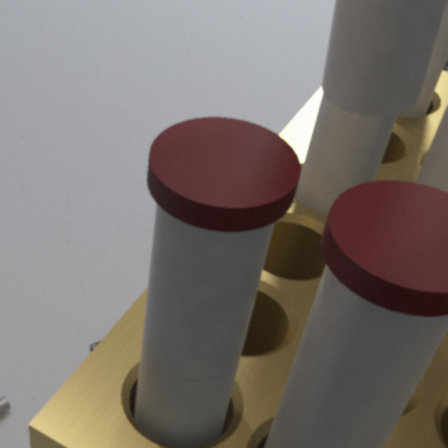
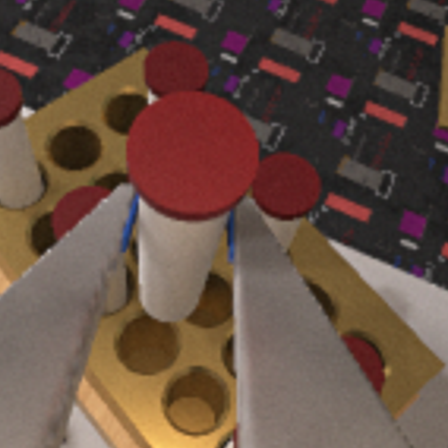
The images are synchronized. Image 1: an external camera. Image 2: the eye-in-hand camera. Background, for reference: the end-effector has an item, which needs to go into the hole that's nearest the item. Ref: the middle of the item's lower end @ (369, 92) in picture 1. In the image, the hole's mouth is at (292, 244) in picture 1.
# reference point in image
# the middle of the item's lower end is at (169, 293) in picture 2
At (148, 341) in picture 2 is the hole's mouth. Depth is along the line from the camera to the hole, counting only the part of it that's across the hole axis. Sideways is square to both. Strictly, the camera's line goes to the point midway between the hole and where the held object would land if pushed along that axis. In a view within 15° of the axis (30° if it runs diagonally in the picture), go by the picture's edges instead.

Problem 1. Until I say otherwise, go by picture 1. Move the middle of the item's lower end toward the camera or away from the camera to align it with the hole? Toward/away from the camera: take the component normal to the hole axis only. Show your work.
Picture 1: lower end at (369, 92), hole at (292, 244)
Picture 2: lower end at (169, 293), hole at (148, 341)
Let g be the gap along the axis, d the offset away from picture 1's camera, and s the offset to the right in picture 1
s ≈ 7.2 mm
In picture 1 it looks 37.2 mm out along the axis: 0.76 g + 0.65 d - 0.01 s = 37.2
In picture 2 it looks 7.9 mm across the axis (right is positive): -0.75 d + 0.66 s = 7.9
Solving: g = 52.6 mm, d = -4.2 mm
Final answer: Away

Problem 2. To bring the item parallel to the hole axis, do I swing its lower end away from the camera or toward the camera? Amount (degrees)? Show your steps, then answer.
Lower end at (369, 92)
20 mm back along its center line: (388, 8)
If it were straight, that would be at (397, 6)
The difference has a component of 3.5 px toward the camera
At about 2.13 px/mm, that's 3.5 / 2.13 = 1.6 mm
Its upper end leans asin(1.6 / 20) = 5° that way, so its lower end points away from the camera
Final answer: 5° toward

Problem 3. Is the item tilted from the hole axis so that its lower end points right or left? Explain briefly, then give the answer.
Lower end at (369, 92)
20 mm back along its center line: (388, 8)
If it were straight, that would be at (397, 6)
The difference has a component of 8.2 px left
At about 5.11 px/mm, that's 8.2 / 5.11 = 1.6 mm
Its upper end leans asin(1.6 / 20) = 5° that way, so its lower end points right
Final answer: Right

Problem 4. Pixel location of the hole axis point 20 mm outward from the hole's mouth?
(308, 188)

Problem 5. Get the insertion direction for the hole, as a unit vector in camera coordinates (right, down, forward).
[-0.01, 0.70, 0.71]

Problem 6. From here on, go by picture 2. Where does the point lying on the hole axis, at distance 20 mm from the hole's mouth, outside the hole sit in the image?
(147, 327)

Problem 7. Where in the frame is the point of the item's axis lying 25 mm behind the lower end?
(172, 275)

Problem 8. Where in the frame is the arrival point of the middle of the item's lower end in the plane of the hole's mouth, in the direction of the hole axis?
(166, 334)

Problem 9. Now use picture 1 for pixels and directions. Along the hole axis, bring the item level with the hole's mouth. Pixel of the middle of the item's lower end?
(315, 261)

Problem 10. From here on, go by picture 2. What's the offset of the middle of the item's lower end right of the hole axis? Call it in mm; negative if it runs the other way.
+7.7
